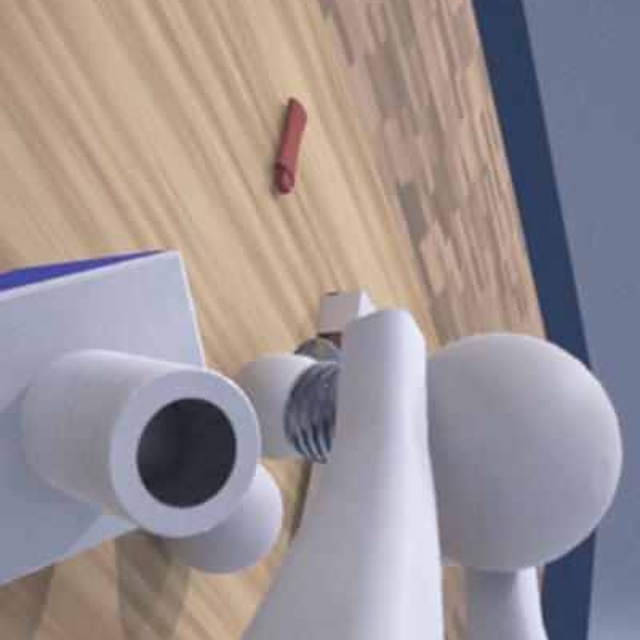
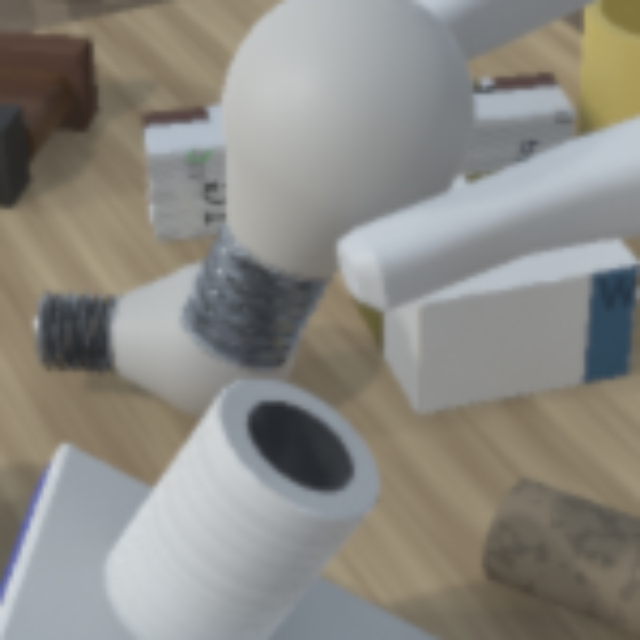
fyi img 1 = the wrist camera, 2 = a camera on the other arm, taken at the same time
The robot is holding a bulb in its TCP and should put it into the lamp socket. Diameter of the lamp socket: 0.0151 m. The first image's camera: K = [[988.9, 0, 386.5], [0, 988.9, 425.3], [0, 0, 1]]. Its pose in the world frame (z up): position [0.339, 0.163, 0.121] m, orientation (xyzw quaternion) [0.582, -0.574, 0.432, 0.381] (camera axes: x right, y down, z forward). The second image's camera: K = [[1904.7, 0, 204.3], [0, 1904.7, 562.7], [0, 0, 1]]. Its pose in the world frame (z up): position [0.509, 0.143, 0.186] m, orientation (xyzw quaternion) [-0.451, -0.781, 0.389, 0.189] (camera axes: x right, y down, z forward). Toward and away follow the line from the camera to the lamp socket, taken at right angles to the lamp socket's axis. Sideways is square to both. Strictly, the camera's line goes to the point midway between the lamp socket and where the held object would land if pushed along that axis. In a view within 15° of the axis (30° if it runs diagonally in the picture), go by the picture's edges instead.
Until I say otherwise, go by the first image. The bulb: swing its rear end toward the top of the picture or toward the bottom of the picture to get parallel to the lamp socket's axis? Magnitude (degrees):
0.5° up
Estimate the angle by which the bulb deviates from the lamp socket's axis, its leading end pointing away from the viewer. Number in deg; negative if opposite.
-6.7
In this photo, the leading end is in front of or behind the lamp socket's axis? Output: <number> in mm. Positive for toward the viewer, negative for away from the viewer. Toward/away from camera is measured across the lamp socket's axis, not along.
-11
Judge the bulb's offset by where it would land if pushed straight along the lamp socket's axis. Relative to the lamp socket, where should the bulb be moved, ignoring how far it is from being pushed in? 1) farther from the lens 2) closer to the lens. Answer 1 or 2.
2
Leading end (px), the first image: [319, 410]
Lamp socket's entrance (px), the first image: [188, 453]
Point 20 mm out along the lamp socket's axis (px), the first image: [270, 479]
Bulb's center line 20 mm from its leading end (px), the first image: [430, 435]
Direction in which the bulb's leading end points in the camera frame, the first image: [-0.72, -0.17, 0.68]
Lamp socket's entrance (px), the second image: [300, 445]
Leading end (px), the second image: [232, 337]
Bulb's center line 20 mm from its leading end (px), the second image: [306, 195]
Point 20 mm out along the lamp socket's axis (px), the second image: [388, 329]
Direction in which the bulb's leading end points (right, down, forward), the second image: [-0.40, 0.72, 0.58]
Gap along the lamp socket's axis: 10 mm
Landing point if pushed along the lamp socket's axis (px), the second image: [190, 399]
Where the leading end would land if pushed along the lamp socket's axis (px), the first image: [275, 401]
